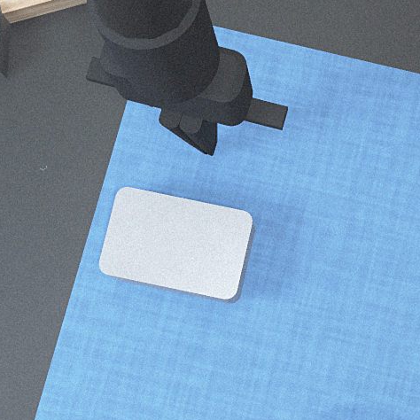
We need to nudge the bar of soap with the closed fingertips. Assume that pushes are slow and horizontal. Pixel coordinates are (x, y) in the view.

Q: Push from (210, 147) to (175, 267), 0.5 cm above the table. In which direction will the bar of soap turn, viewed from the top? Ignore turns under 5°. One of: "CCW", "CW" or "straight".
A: straight
